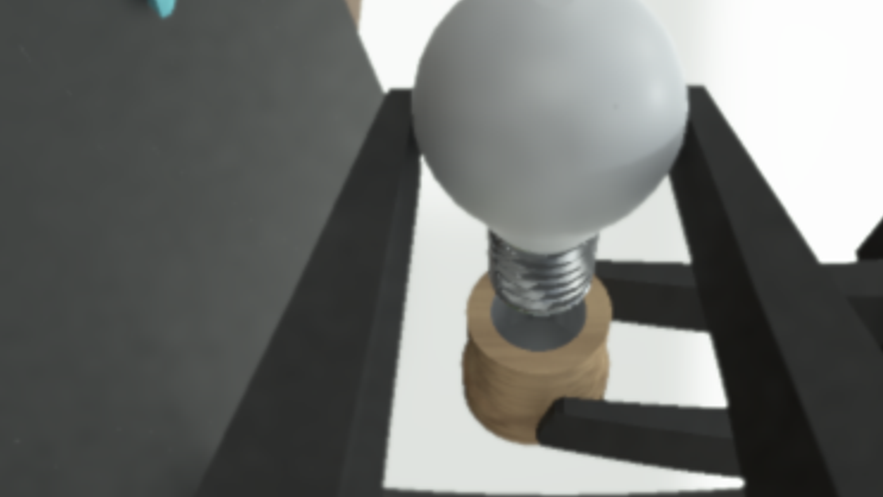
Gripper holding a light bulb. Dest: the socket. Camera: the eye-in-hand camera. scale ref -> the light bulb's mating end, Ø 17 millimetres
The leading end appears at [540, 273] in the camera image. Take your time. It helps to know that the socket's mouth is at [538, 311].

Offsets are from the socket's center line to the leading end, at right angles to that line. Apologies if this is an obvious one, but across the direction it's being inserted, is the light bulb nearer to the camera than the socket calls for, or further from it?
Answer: nearer

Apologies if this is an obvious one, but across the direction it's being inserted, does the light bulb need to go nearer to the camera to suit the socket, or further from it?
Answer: further

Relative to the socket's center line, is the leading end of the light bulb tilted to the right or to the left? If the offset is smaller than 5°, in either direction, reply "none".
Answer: none

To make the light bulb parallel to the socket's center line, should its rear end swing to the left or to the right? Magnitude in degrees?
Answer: 0.0°
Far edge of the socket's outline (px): [541, 272]
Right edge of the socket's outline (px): [587, 313]
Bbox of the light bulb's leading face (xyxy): [492, 236, 589, 313]
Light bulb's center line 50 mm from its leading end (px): [552, 32]

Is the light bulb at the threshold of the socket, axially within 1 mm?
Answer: No
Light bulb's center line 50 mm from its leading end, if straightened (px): [552, 32]
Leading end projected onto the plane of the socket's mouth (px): [535, 359]
